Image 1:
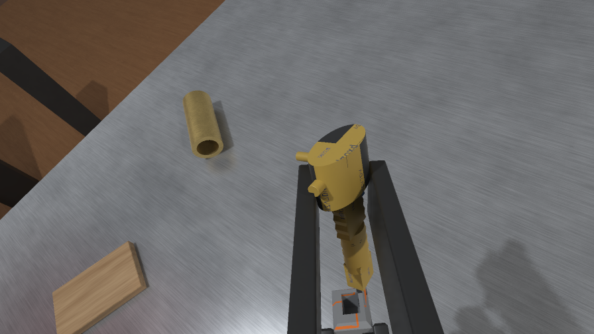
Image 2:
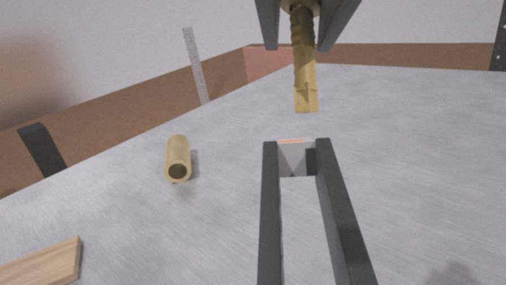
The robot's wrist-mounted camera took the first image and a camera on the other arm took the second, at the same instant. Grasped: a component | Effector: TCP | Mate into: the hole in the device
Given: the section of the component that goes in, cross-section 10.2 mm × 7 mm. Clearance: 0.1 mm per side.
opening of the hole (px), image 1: [350, 303]
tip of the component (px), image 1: [360, 279]
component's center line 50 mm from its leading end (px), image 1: [343, 178]
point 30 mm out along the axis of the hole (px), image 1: [339, 250]
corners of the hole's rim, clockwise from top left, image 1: [341, 293], [357, 291], [360, 312], [342, 314]
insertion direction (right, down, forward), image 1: [0.22, 0.85, 0.47]
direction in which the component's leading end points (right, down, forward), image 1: [0.21, 0.85, 0.48]
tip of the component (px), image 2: [307, 112]
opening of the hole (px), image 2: [295, 137]
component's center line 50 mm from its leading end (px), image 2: [301, 1]
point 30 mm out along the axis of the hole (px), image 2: [291, 70]
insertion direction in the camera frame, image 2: [0.07, 1.00, 0.00]
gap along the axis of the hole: 11 mm
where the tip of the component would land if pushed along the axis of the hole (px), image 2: [308, 136]
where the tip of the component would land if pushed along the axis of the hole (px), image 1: [364, 297]
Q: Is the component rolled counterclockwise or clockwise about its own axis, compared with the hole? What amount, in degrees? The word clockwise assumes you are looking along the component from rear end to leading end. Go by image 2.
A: clockwise, 31 degrees
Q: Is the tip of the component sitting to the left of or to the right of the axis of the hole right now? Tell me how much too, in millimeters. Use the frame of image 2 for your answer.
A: right, 6 mm
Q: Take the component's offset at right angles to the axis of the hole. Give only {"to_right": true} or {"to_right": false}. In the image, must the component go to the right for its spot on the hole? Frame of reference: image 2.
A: {"to_right": false}
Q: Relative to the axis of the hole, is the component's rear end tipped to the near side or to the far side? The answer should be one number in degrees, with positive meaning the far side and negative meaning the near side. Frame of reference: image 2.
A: -1
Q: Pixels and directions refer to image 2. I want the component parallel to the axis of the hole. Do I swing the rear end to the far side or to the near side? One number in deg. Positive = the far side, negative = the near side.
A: 1
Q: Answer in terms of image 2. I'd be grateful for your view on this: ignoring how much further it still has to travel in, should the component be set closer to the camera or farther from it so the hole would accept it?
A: closer
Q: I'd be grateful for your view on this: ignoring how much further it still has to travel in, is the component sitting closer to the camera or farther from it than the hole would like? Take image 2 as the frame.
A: farther
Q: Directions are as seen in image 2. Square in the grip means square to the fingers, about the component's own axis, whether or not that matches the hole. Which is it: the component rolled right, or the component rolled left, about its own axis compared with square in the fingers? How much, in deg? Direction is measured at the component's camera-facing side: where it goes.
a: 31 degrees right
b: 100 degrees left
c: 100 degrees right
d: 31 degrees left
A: d
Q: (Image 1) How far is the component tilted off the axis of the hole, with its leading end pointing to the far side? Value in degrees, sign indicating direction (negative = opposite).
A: 1
